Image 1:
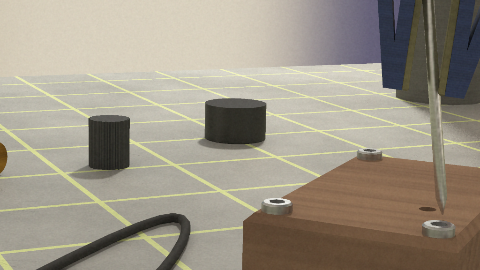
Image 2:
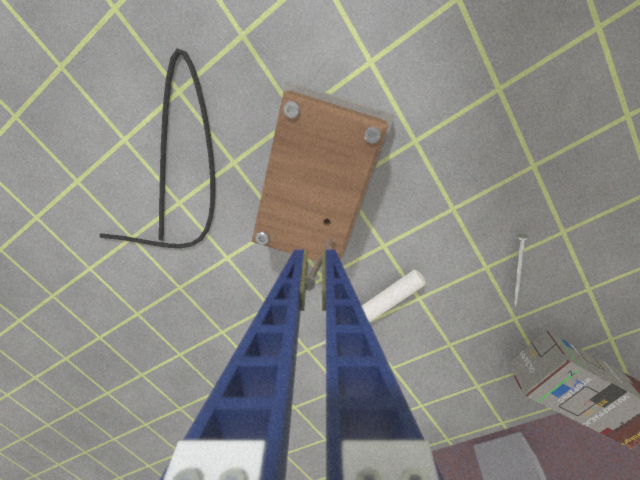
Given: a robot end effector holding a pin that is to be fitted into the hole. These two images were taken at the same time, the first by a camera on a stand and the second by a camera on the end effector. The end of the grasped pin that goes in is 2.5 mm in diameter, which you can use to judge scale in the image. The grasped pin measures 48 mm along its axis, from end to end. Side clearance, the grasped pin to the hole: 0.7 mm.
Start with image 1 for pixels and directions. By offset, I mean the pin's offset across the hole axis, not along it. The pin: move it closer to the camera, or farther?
Farther

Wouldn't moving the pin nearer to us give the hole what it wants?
No

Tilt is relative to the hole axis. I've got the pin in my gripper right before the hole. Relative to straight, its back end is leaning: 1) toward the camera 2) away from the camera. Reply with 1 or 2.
2

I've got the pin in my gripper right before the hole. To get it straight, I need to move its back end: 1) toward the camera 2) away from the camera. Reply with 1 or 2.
1

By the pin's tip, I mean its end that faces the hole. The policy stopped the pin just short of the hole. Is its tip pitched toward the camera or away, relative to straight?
Its tip is pitched toward the camera.

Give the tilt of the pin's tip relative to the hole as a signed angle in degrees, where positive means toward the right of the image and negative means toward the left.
+7°

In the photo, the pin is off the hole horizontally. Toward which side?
The right side

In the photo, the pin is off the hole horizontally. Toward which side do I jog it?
The left side

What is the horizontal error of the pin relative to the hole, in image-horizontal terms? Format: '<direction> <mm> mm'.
right 3.3 mm
